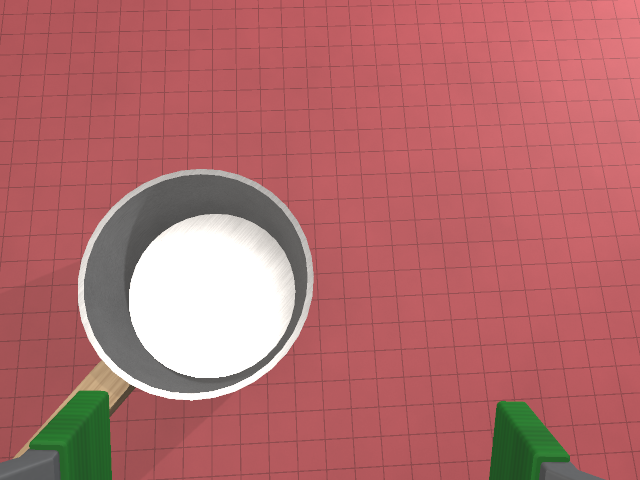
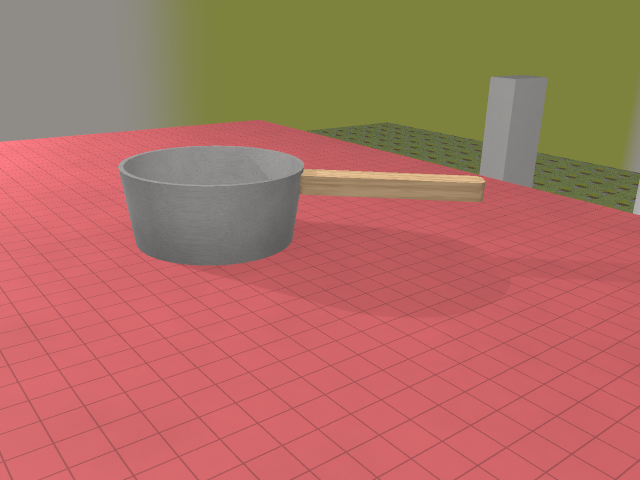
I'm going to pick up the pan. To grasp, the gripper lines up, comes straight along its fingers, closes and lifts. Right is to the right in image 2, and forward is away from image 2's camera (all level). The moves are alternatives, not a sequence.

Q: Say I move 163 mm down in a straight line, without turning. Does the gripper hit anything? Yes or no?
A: No

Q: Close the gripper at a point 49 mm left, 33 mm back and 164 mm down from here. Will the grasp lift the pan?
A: No.

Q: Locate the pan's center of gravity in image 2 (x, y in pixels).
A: [226, 209]

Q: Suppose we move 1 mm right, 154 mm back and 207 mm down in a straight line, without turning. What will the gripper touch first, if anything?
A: Nothing
